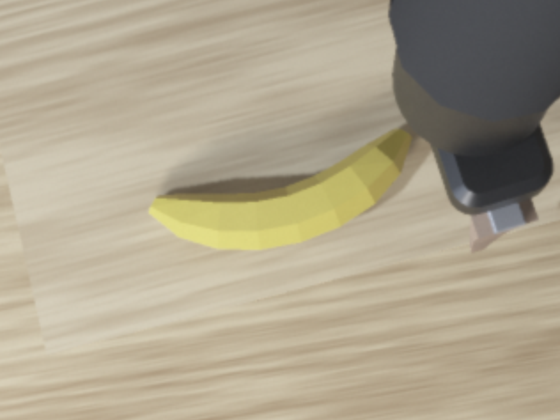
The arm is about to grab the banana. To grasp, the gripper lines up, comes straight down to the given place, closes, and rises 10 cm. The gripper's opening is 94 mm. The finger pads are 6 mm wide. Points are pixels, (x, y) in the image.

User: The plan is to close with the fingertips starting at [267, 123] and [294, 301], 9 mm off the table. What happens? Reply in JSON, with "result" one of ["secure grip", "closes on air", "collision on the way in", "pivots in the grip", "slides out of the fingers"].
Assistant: {"result": "secure grip"}
